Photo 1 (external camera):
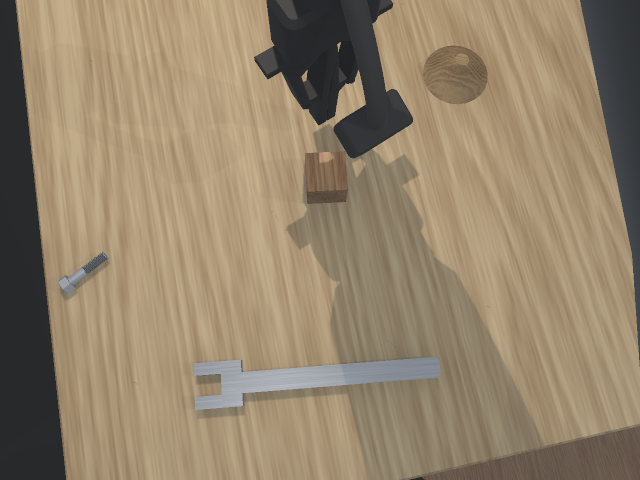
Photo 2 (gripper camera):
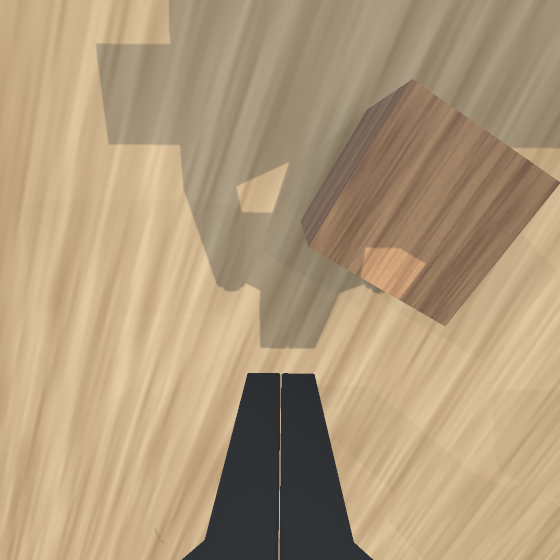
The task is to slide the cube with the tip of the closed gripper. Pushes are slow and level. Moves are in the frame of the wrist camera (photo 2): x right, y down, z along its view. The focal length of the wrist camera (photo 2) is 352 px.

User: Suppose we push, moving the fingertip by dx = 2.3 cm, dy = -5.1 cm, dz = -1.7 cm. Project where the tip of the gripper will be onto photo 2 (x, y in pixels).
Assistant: [389, 186]

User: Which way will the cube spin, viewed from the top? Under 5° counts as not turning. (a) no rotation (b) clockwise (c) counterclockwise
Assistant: b
